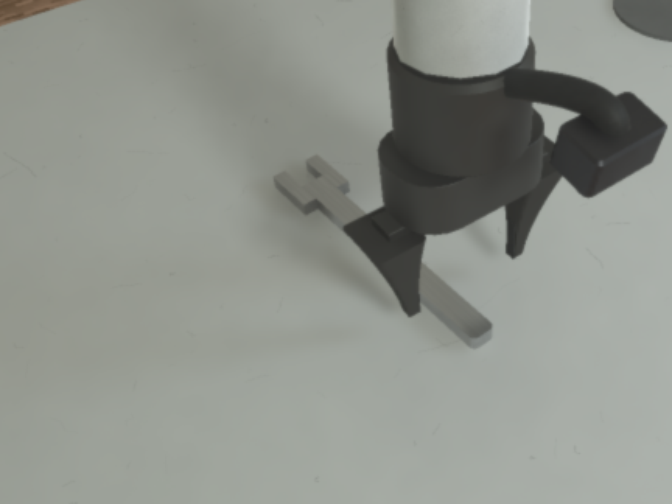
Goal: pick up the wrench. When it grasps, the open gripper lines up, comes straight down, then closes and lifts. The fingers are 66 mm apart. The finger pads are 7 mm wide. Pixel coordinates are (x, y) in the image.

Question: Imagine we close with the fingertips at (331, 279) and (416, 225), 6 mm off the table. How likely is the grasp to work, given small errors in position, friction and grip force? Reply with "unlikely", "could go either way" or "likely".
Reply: could go either way
